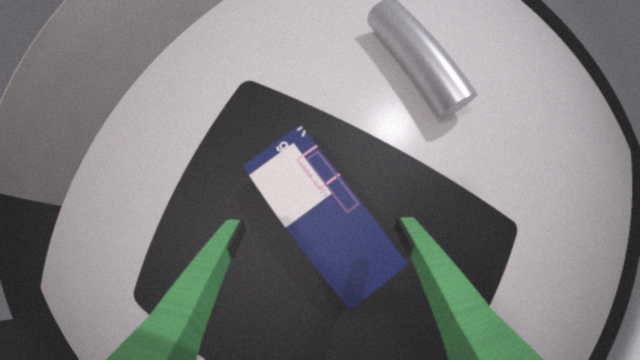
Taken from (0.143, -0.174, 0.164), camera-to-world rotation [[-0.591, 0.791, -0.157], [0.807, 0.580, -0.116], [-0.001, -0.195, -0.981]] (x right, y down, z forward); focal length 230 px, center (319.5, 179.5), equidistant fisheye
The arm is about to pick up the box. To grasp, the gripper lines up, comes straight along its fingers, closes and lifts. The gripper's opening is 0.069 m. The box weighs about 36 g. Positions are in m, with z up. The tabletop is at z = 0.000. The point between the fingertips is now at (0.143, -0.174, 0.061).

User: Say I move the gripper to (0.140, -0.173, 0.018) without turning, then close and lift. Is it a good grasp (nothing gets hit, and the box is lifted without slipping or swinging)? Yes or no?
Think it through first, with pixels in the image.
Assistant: Open fingertips: (271, 221) and (378, 219)
Their height above the table: 0.018 m
Way in: a finger hits the box at (384, 237).
Answer: No

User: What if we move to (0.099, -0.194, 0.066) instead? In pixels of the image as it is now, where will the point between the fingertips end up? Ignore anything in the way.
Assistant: (341, 119)

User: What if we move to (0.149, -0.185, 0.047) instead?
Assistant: (296, 220)

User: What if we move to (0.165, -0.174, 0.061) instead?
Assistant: (291, 263)

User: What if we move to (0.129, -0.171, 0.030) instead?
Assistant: (337, 207)

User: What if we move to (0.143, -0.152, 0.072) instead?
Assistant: (364, 256)

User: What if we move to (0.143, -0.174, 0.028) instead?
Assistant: (320, 225)
